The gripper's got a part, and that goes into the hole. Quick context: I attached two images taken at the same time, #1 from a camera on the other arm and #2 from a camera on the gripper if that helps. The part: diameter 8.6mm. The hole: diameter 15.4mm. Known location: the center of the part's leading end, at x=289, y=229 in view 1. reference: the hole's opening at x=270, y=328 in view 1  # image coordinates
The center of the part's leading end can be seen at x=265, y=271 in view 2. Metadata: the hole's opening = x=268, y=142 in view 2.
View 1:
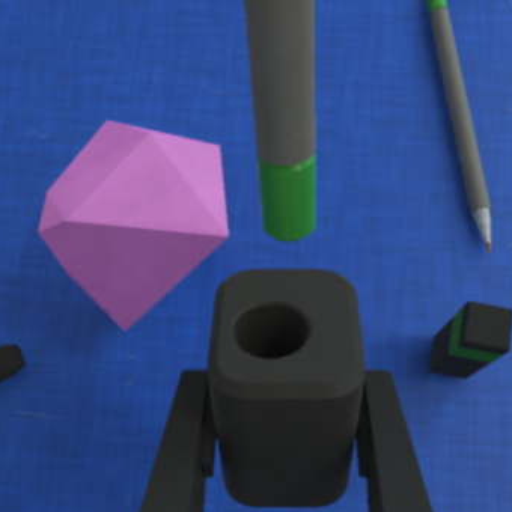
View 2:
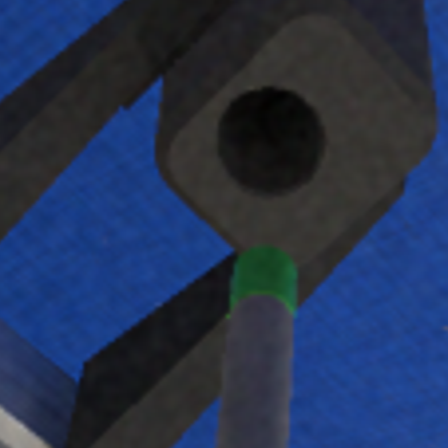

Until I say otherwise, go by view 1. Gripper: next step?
Swing the part's tail end 2° to the right, pivoting on its leading end. Move the part 4 mm to the left and 4 mm further from the camera. Then guide it straight in.
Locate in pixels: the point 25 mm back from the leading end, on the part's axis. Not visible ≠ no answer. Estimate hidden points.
x=282, y=72
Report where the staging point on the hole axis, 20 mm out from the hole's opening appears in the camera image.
x=268, y=248
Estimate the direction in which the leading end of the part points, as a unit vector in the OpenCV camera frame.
[0.04, 0.67, 0.74]
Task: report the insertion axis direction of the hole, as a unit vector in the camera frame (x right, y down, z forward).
[0.00, 0.66, 0.75]
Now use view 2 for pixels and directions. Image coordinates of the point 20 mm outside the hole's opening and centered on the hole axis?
x=267, y=211
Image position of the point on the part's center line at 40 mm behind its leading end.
x=252, y=436
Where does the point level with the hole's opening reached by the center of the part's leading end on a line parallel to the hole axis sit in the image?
x=267, y=177
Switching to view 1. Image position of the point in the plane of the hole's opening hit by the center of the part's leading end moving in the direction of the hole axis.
x=288, y=342
